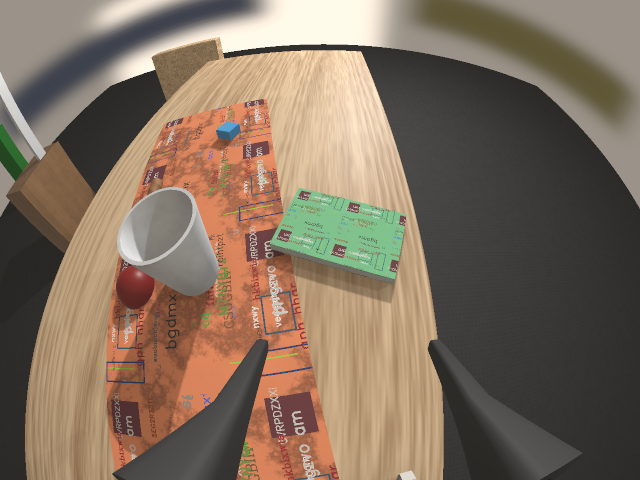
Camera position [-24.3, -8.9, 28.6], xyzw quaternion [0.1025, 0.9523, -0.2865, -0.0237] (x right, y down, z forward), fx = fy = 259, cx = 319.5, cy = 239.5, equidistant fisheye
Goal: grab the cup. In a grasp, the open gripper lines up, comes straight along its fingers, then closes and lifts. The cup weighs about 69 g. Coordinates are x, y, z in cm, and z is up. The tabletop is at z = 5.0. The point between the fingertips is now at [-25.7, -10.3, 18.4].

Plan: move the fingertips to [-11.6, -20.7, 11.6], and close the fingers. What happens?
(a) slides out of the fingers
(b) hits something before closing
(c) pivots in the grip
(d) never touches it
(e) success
b

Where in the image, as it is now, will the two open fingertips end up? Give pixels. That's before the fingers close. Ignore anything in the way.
[127, 261] and [182, 265]

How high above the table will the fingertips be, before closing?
6.6 cm
